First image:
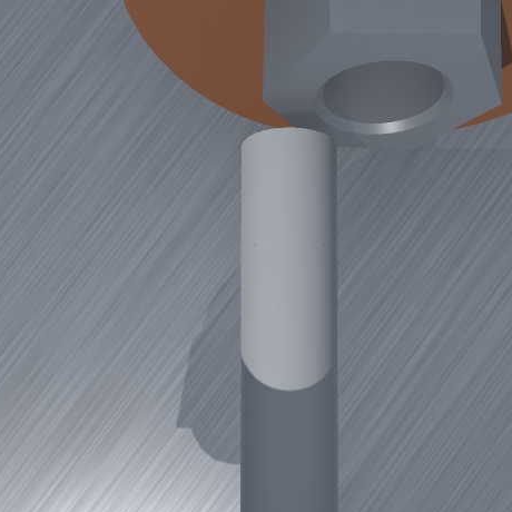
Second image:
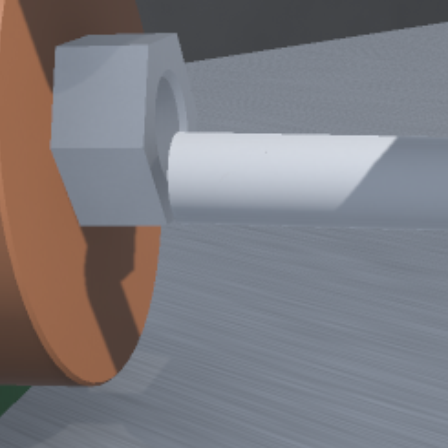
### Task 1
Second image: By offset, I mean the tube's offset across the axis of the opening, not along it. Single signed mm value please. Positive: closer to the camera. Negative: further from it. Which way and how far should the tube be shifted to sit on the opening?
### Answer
-9.9
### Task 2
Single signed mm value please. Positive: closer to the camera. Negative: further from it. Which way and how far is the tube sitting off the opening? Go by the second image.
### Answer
9.9
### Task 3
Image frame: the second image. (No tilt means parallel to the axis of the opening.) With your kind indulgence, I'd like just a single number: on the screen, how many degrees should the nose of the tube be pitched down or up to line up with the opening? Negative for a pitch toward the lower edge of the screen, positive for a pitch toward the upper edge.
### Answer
-2°
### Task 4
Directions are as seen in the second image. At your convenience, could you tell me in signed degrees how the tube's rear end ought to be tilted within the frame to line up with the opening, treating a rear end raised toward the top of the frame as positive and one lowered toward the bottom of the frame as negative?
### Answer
+2°
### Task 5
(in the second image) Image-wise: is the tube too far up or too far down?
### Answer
Too far down
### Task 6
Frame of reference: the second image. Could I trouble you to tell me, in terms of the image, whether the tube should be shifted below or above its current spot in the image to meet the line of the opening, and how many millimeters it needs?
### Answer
Above, 6.7 mm
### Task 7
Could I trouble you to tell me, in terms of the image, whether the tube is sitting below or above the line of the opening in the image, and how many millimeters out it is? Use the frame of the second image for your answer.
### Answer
Below, 6.7 mm
